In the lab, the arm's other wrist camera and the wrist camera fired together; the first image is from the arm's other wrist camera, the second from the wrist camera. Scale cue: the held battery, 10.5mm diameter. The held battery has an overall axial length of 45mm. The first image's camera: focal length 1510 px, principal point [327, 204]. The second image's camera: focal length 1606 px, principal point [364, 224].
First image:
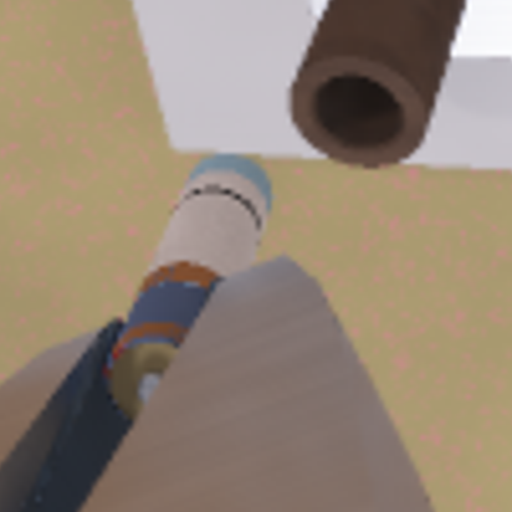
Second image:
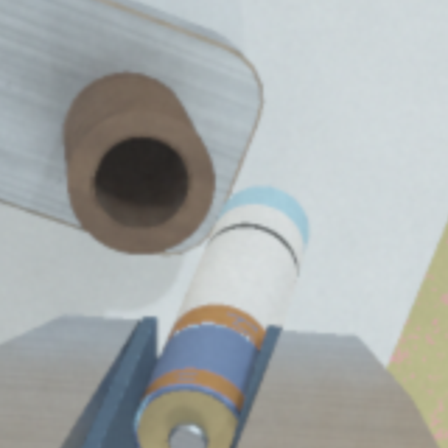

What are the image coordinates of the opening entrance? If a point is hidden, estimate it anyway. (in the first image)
[357, 114]
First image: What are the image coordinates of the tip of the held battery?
[230, 191]
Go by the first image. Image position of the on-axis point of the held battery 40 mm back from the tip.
[166, 364]
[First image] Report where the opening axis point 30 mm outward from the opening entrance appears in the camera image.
[293, 286]
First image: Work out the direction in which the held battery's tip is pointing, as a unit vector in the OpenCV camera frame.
[0.10, -0.42, 0.90]
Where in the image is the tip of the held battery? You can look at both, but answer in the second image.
[264, 226]
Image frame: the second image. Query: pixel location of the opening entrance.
[142, 183]
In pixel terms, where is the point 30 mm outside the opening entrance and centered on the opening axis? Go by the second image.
[160, 243]
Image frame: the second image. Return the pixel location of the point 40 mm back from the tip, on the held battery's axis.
[198, 412]
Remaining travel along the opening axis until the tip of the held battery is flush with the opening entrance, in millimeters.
13.1 mm
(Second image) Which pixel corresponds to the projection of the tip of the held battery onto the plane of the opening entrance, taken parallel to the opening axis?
[249, 201]
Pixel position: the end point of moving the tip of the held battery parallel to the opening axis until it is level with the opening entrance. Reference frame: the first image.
[260, 123]
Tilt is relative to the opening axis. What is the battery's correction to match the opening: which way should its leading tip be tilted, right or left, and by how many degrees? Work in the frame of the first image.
Right, 2.3 degrees
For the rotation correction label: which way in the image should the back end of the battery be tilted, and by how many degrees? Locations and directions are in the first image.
Left, 2.3°
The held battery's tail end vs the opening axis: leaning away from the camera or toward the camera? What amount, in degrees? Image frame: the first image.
toward, 20.2°
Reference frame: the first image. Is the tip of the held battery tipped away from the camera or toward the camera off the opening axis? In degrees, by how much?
away, 20.2°
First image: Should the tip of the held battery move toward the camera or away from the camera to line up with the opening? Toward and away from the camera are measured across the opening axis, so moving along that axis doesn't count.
toward
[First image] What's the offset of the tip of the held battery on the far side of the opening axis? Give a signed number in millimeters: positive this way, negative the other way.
7.7
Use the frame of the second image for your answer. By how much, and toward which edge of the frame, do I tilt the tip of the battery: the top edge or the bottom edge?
11.7° toward the bottom edge
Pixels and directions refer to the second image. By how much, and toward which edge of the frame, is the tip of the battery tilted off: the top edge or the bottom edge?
11.7° toward the top edge
